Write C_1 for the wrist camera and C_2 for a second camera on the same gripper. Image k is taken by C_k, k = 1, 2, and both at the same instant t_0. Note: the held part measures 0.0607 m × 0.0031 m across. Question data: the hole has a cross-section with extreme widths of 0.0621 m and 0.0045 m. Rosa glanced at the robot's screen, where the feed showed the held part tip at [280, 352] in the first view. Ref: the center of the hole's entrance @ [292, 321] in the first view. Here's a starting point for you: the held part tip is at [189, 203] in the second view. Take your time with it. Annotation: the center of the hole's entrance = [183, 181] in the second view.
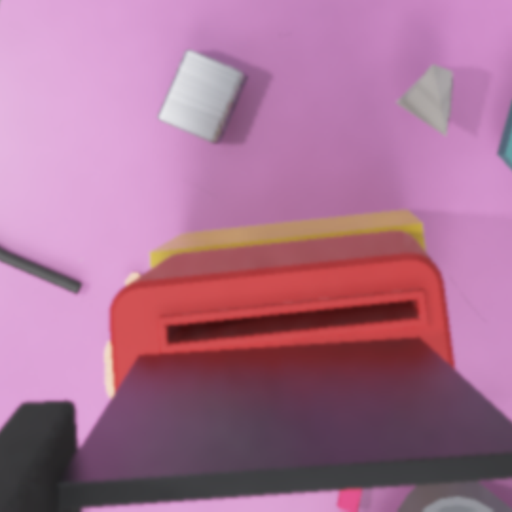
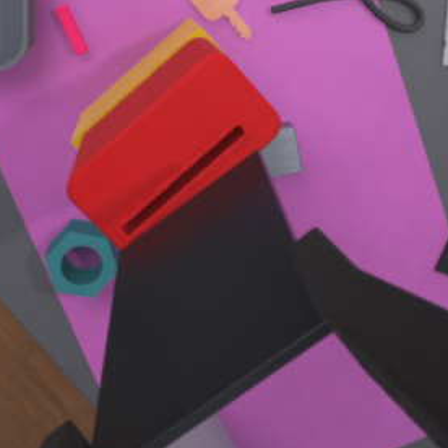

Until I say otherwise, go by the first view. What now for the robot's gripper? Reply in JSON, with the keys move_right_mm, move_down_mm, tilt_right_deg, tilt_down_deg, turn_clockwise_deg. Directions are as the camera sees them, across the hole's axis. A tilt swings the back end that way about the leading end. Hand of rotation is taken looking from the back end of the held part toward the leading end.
{"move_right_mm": 1.2, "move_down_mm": -1.5, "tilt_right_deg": -5, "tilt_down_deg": 2, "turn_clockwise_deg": -3}

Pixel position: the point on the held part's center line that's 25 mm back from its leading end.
[284, 375]

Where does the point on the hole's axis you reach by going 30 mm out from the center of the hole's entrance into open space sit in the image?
[285, 347]

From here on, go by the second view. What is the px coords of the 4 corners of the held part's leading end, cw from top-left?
[119, 250], [257, 148], [262, 155], [124, 256]

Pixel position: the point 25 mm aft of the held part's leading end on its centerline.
[192, 240]

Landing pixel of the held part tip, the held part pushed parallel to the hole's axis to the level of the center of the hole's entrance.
[183, 176]

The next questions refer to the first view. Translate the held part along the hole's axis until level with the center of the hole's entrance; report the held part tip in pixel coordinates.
[287, 328]

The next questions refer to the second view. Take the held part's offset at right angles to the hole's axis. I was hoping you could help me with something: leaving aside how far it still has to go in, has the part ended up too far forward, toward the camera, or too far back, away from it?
forward

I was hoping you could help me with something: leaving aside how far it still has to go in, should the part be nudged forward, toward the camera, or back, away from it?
back
